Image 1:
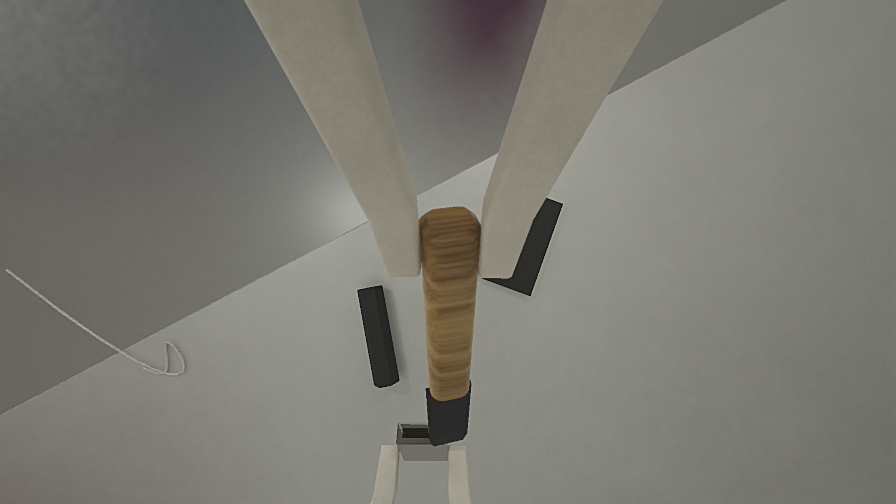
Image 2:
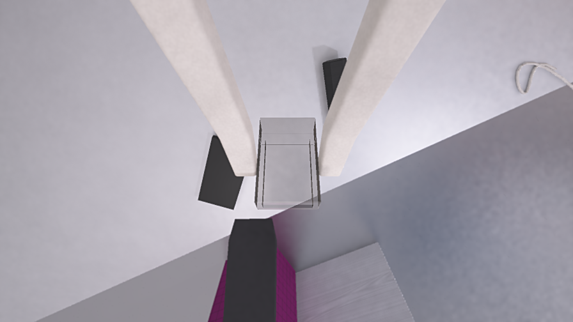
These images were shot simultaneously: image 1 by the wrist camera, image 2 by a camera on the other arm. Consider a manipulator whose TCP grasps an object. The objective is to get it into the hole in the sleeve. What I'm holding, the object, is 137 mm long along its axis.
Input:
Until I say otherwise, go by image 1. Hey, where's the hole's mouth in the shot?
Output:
(422, 433)

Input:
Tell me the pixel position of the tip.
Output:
(448, 442)

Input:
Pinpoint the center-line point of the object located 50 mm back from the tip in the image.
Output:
(448, 390)

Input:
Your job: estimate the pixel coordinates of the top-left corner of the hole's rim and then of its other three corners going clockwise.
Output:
(402, 427), (443, 428), (443, 438), (401, 437)

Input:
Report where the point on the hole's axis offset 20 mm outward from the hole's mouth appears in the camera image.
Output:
(420, 422)

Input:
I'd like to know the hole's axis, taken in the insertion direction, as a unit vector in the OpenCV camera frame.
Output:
[-0.01, 0.64, 0.77]

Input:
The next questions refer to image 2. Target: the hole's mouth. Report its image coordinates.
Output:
(287, 206)

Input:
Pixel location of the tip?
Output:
(253, 218)

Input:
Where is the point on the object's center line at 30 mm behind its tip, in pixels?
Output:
(249, 306)

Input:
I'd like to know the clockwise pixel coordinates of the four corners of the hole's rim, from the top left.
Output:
(261, 204), (313, 204), (312, 208), (263, 208)

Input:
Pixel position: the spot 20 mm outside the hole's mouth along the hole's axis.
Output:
(287, 257)

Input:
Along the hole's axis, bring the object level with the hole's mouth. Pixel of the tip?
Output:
(254, 202)

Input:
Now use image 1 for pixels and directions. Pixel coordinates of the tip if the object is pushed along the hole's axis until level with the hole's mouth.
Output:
(448, 445)

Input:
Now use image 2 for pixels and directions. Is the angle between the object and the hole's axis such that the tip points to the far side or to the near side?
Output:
near side

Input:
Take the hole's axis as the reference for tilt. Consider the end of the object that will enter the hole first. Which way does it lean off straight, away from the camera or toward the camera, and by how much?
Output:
Toward the camera, 10°

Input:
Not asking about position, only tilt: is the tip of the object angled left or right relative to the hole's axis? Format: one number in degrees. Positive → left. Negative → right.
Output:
1

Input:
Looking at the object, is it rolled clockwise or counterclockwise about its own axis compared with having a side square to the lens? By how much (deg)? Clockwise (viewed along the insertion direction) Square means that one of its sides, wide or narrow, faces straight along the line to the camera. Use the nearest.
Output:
counterclockwise, 21 deg

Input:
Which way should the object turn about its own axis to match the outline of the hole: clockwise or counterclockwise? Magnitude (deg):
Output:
clockwise, 13 deg

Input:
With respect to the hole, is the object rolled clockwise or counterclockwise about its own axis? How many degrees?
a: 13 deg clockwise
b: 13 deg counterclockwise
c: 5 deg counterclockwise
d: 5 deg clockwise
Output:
b

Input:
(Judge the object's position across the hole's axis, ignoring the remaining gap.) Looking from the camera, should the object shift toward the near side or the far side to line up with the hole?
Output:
Far side

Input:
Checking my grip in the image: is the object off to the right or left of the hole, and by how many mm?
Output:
Left, 13.8 mm

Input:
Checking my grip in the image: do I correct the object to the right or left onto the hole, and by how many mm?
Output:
Right, 13.8 mm

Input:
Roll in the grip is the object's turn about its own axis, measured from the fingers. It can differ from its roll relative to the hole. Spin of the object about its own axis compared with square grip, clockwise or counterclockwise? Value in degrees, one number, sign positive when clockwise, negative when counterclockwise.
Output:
-13

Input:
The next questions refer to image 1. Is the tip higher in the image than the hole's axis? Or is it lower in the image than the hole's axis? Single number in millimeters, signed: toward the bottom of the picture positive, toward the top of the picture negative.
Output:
5.7

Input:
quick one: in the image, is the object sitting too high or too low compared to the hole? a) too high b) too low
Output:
b
